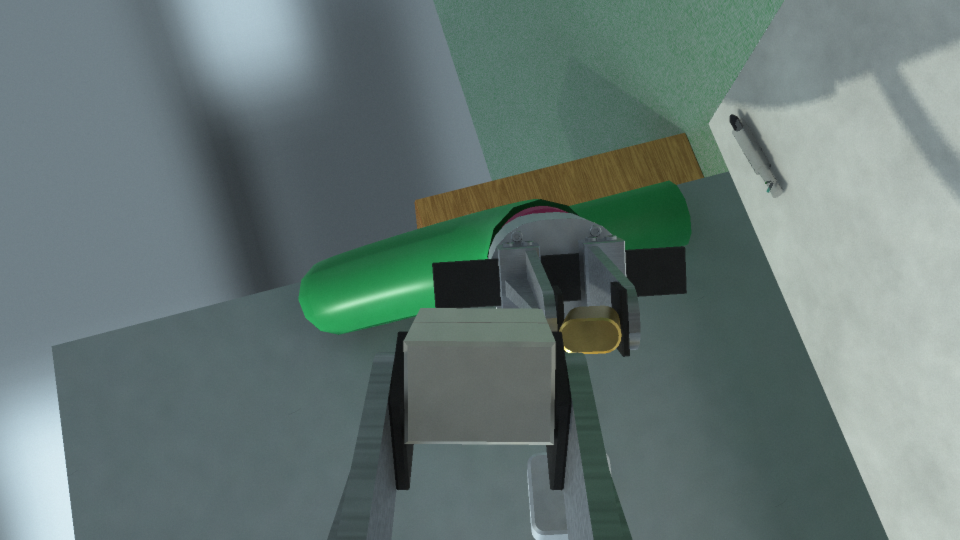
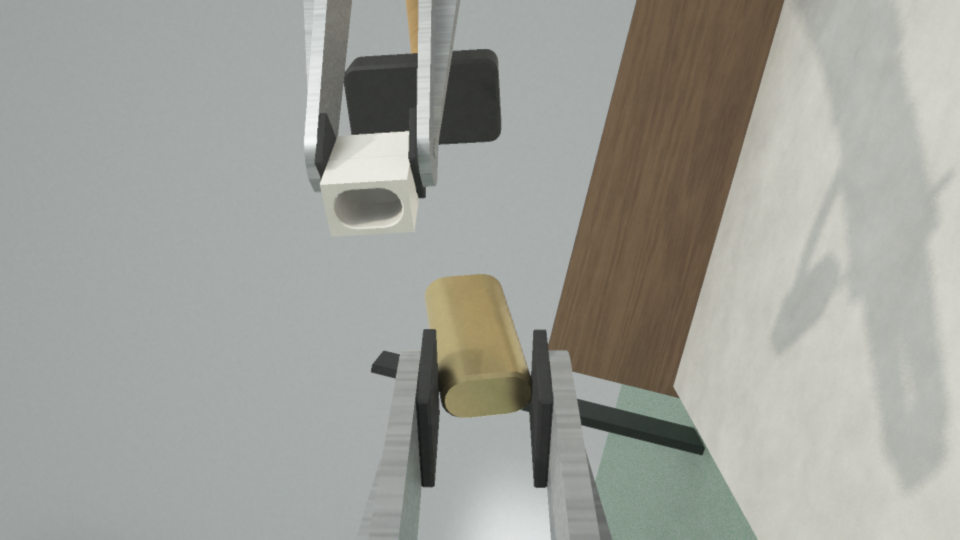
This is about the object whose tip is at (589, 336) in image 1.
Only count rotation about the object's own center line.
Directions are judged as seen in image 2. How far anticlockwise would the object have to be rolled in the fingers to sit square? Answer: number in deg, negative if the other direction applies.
0
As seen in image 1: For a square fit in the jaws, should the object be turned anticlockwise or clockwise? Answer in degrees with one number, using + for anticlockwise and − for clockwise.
0
